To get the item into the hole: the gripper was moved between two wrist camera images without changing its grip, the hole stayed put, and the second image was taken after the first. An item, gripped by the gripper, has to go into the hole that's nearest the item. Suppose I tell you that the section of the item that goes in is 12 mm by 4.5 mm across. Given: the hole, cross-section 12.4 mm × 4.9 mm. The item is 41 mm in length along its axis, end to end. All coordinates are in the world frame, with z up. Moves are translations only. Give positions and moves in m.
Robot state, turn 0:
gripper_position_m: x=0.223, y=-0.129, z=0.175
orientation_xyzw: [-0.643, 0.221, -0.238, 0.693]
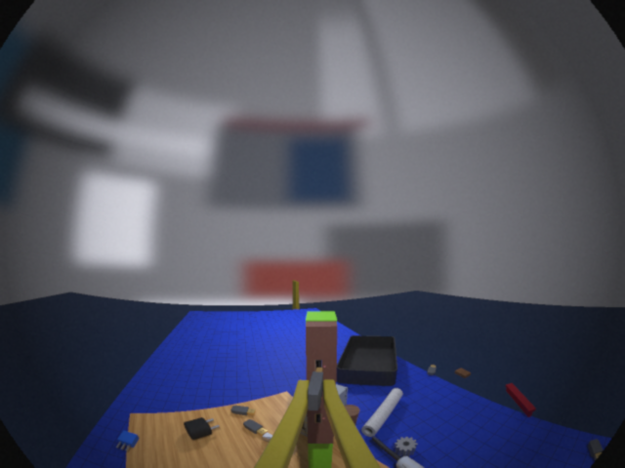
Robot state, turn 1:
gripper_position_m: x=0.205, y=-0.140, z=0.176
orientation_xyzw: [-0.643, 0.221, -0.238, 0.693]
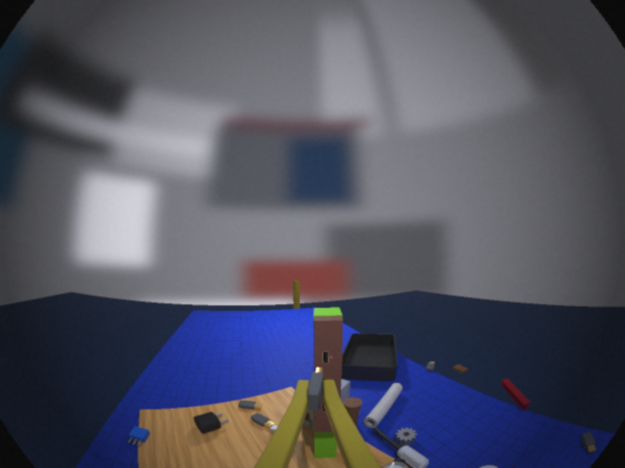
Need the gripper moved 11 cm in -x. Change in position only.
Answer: x=-0.110, y=0.000, z=0.000

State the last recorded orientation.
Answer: [-0.643, 0.221, -0.238, 0.693]
